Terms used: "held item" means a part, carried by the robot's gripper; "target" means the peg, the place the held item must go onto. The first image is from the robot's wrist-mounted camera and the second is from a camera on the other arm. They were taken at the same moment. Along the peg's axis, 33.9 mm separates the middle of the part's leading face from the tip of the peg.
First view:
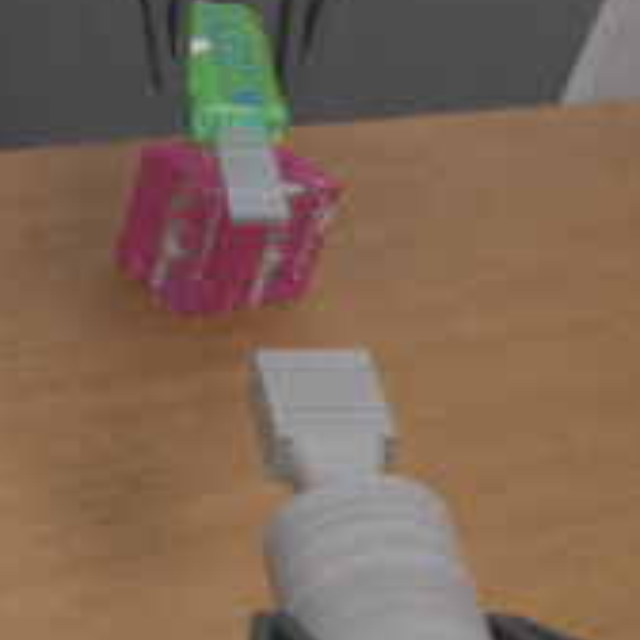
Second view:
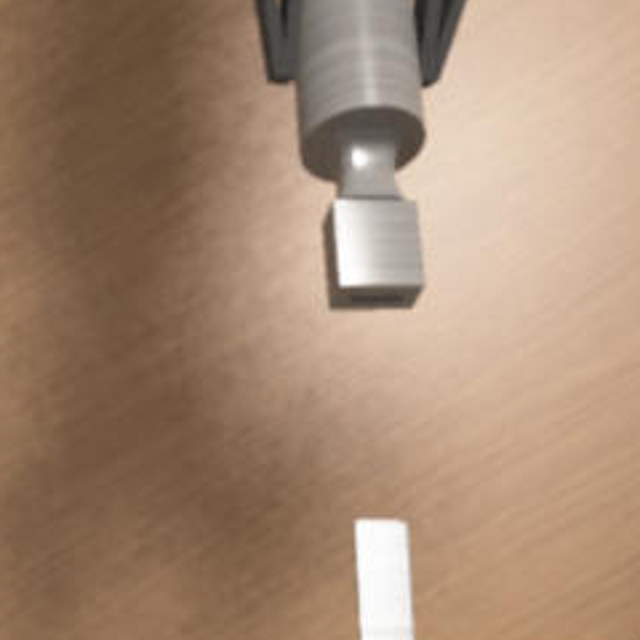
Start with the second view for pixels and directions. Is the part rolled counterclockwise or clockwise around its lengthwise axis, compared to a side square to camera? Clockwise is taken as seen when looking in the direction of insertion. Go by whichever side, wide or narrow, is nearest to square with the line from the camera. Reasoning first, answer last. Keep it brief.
Across its leading end, its midline runs from [333, 298] to [419, 298]
Square to the camera, that would run from [332, 306] to [421, 290]
So it's rolled about 19° counterclockwise
So: counterclockwise

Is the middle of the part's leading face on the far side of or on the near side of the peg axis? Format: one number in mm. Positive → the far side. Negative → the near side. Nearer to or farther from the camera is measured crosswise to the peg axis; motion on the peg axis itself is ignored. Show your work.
The second view: leading end at [376, 298], peg at [379, 523]
The first view: leading end at [306, 371], peg at [261, 220]
Let g be the gap along the axis, d the offset away from the second view's camera, and s the offset to the right in the second view
s ≈ 1.3 mm
In the second view it looks 32.8 mm out along the axis: 0.93 g - 0.36 d = 32.8
In the first view it looks 17.4 mm out along the axis: 0.59 g + 0.63 d - 0.5 s = 17.4
Solving: g = 34.0 mm, d = -3.2 mm
So: -3.2

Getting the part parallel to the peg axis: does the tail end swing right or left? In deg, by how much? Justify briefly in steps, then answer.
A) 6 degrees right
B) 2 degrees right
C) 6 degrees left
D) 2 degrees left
Leading end at [376, 298]
50 mm back along its center line: [349, 15]
If it were straight, that would be at [360, 14]
The difference has a component of 10.3 px left
At about 6.67 px/mm, that's 10.3 / 6.67 = 1.5 mm
Its tail end leans asin(1.5 / 50) = 2° that way, so its leading end points right
So: B
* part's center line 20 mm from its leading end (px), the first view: [343, 497]
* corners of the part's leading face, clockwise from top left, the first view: [254, 348], [369, 348], [357, 394], [245, 394]
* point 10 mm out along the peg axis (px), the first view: [272, 267]
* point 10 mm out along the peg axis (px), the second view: [376, 458]
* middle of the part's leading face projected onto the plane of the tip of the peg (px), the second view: [388, 514]
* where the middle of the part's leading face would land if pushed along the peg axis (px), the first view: [263, 198]
